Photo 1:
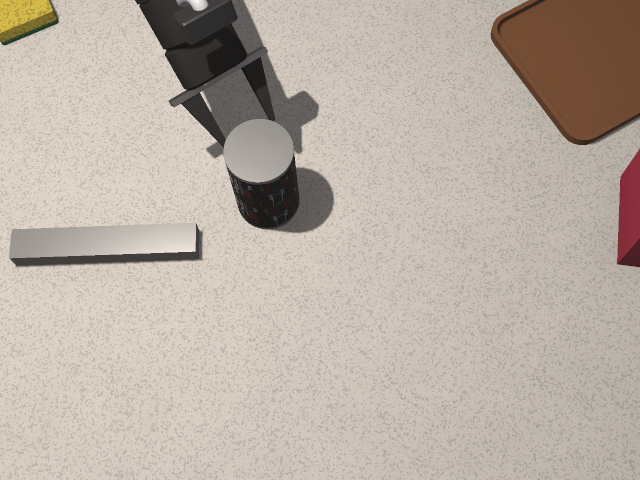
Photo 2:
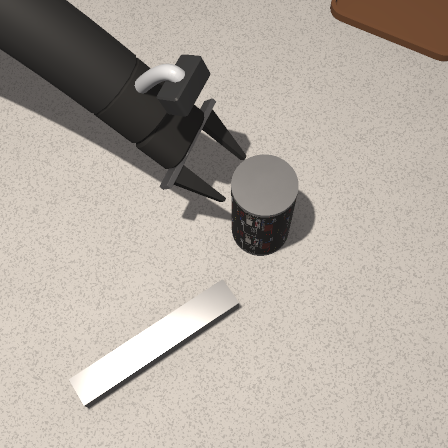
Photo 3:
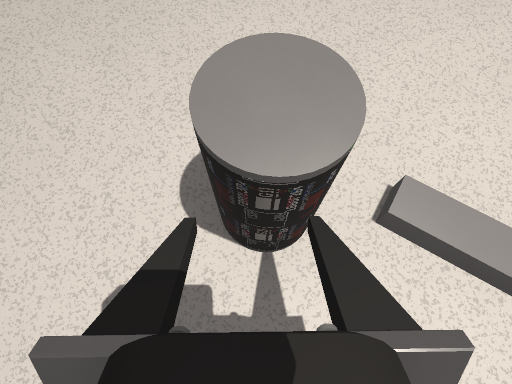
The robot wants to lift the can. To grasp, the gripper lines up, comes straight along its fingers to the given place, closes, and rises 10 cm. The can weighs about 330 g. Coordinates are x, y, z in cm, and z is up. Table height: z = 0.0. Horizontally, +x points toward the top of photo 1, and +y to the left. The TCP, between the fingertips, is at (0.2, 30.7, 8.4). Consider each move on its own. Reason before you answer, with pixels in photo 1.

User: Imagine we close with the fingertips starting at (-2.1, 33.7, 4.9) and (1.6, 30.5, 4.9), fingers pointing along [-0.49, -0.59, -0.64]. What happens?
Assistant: Open fingertips: (223, 170) and (255, 136)
Their height above the table: 4.9 cm
Way in: clear.
Between the pads: nothing. They close 0.8 cm short of it.
Answer: The fingers miss it, and close on air.

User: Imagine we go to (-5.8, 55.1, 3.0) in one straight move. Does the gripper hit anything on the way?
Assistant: Path of the gripper's tip: (250, 133) to (17, 212)
Height above the table: 8.4 cm to 3.0 cm
Nothing is in the way.
Answer: No.
